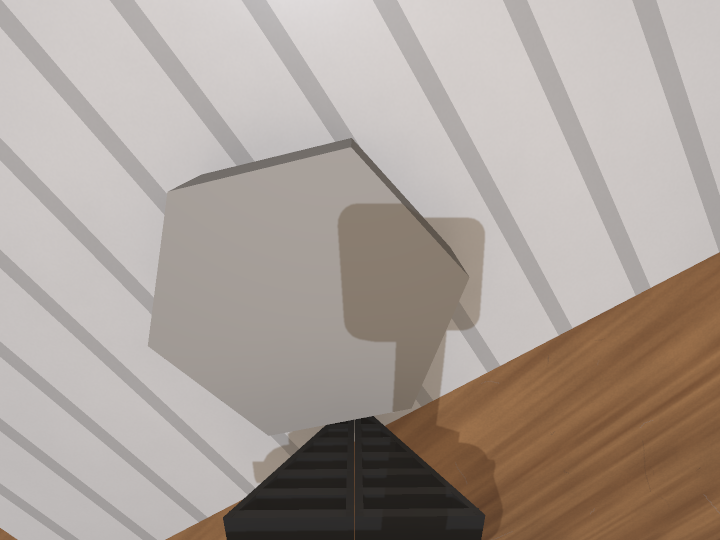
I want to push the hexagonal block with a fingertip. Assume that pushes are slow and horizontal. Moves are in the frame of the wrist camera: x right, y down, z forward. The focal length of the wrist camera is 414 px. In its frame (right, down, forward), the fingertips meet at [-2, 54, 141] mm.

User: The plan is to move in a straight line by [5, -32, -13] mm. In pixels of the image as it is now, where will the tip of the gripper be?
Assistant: [369, 339]

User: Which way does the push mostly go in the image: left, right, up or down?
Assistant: up

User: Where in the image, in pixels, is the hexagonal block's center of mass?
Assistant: [308, 293]

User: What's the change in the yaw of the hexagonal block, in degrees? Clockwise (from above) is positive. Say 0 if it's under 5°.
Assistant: -6
